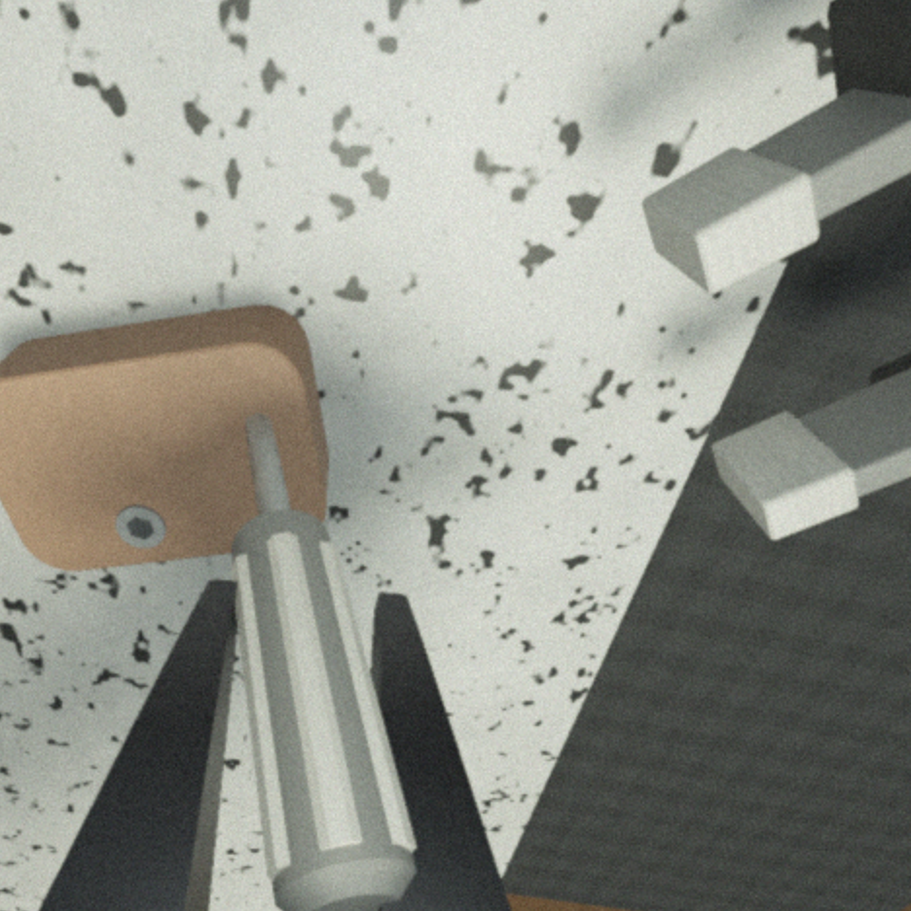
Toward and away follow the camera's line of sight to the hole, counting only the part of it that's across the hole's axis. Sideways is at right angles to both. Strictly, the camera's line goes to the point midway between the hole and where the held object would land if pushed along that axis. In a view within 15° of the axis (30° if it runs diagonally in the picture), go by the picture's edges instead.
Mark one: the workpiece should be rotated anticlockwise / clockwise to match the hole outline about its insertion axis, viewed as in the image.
anticlockwise
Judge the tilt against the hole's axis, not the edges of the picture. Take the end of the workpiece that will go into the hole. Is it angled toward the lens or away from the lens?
Toward the lens
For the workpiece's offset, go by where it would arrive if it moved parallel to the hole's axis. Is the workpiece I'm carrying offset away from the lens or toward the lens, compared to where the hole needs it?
It's offset toward the lens.
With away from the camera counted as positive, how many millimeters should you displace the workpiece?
41 mm
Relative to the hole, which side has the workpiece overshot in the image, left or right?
Right
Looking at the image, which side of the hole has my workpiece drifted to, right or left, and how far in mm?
Right, 18 mm
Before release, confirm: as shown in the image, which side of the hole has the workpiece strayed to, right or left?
Right
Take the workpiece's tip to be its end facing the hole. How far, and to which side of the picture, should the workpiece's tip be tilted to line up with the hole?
15° to the right
